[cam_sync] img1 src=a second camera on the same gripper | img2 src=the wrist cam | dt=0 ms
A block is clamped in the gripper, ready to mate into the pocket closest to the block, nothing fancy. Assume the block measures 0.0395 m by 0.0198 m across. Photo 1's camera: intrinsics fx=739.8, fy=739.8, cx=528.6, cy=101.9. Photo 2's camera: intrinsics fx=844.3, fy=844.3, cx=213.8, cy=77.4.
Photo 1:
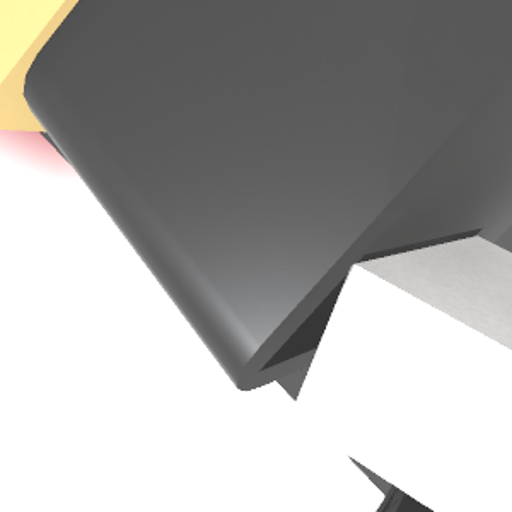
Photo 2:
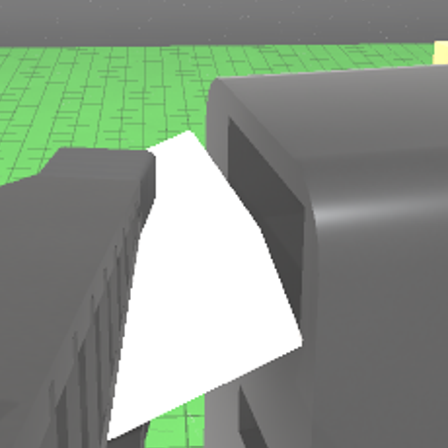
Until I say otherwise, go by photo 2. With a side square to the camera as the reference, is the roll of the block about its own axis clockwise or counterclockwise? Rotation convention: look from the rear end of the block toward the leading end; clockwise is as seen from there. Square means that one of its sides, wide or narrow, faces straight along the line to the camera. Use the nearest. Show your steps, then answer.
Across its leading end, its midline runs from [221, 173] to [260, 272]
Square to the camera, that would run from [216, 169] to [267, 280]
So it's rolled about 30° clockwise
Answer: clockwise
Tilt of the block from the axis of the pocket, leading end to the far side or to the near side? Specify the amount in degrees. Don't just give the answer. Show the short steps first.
If it were straight, the block would be seen about 76° from end-on
It's seen about 85° from end-on
Its rear end leans 85 - 76 = 9° to the far side, so its leading end points to the near side
Answer: near side, 9 deg
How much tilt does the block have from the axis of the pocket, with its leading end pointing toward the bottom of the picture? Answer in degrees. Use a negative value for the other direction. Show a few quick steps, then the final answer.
Leading end at [241, 224]
10 mm back along its center line: [183, 251]
If it were straight, that would be at [178, 230]
The difference has a component of 21.4 px toward the bottom of the picture
At about 6.61 px/mm, that's 21.4 / 6.61 = 3.2 mm
Its rear end leans asin(3.2 / 10) = 19° that way, so its leading end points toward the top of the picture
Answer: -19
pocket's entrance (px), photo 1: [389, 288]
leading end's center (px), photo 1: [398, 309]
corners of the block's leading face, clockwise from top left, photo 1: [351, 265], [473, 237], [430, 340], [292, 411]
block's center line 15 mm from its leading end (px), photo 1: [488, 360]
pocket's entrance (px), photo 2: [259, 215]
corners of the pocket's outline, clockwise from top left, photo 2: [228, 115], [304, 207], [299, 341], [227, 220]
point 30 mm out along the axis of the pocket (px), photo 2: [70, 233]
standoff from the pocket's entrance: 3.7 mm
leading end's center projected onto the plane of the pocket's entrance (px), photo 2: [264, 222]
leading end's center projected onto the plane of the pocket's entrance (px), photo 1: [381, 290]
